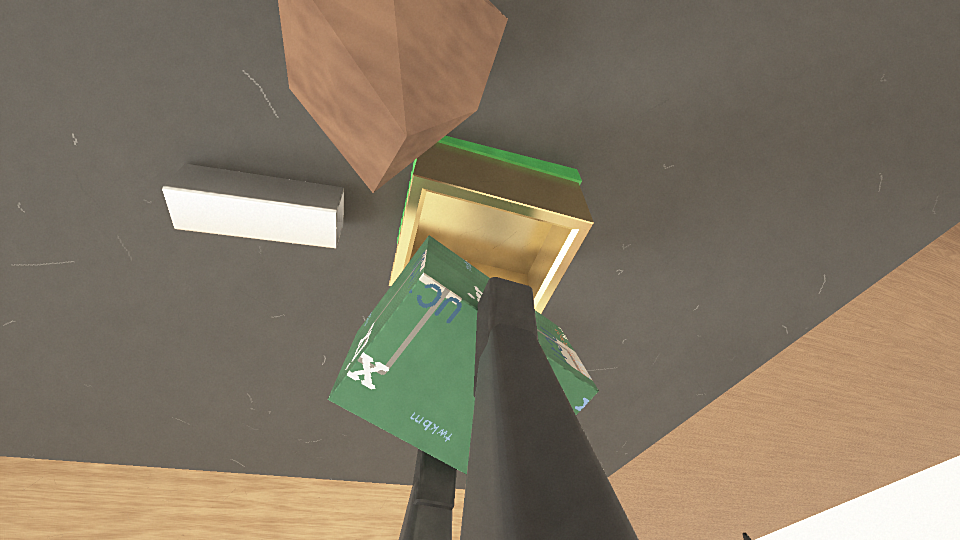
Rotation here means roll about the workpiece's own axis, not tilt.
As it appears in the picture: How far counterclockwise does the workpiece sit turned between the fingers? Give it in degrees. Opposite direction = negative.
-20

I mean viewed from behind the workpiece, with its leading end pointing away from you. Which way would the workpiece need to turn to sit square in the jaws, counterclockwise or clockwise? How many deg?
counterclockwise, 20 deg

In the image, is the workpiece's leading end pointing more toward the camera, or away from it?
away
